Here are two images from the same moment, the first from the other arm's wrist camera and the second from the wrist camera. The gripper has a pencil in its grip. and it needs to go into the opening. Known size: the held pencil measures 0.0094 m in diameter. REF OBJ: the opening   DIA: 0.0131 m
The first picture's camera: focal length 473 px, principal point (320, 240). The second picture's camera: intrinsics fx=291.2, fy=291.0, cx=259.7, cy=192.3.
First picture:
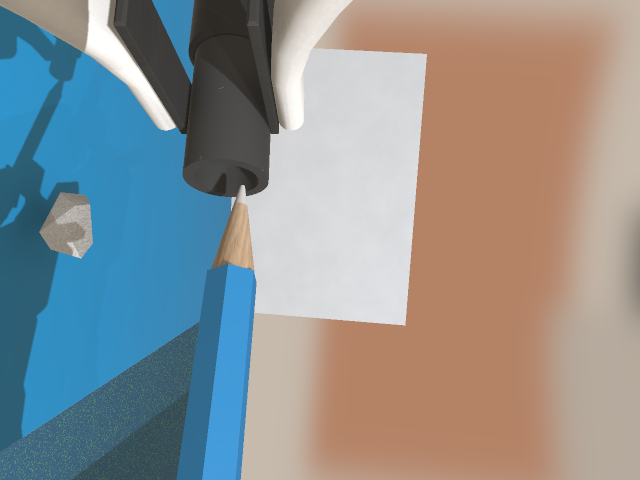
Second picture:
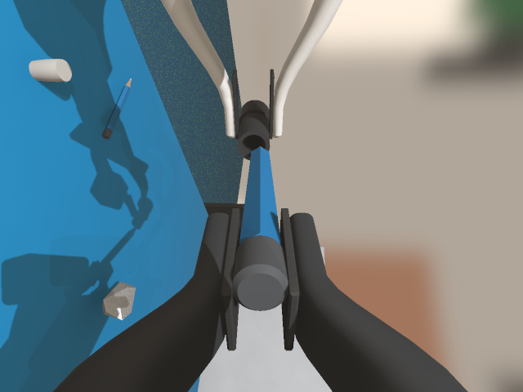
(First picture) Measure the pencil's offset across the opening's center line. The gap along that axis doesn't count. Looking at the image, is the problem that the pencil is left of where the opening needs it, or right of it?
It's right of it.
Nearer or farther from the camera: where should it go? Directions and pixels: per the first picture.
farther
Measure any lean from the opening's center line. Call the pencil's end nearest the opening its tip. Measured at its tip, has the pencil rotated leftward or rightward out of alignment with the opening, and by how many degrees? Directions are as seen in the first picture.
Rightward, 2.6°
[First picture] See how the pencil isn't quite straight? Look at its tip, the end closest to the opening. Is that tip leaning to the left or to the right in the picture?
Right
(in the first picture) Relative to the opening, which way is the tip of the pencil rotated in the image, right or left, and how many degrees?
Right, 2.6 degrees
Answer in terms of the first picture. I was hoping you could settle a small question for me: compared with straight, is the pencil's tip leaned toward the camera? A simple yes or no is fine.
No
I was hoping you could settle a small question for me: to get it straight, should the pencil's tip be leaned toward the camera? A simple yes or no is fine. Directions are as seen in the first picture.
Yes
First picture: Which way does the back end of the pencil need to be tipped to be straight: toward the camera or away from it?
The back end needs to be tipped away from the camera.
